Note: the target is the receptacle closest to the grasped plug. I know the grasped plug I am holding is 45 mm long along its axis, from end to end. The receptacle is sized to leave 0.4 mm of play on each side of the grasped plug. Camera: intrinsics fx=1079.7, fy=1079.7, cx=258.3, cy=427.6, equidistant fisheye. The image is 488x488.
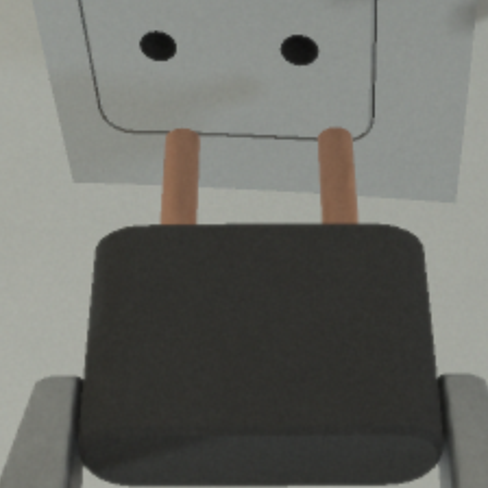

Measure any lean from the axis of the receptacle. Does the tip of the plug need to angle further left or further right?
Further right

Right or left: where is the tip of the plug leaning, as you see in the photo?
left

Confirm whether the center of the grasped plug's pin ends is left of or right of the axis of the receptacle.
right

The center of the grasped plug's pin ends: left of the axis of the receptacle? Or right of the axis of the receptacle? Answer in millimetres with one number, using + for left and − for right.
-6.5

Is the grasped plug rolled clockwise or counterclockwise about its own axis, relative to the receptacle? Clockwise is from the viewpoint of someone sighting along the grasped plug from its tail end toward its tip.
clockwise

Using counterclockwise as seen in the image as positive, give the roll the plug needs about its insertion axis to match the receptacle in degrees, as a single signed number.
3.1

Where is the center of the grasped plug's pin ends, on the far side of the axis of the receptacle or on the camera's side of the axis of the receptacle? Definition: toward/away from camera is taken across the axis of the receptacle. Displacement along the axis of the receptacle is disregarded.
far side

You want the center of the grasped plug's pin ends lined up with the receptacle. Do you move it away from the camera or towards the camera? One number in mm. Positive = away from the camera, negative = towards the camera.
-2.2

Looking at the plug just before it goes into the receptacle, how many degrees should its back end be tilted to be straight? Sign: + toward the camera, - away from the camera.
+5.4°

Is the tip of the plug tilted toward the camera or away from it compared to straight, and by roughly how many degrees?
Toward the camera, 5.4°
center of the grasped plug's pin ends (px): (258, 136)
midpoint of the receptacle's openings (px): (228, 47)
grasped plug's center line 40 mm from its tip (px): (260, 418)

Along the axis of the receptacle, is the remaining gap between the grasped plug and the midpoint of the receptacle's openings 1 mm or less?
no
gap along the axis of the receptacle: 13.8 mm
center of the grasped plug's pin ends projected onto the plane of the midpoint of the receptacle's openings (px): (272, 71)
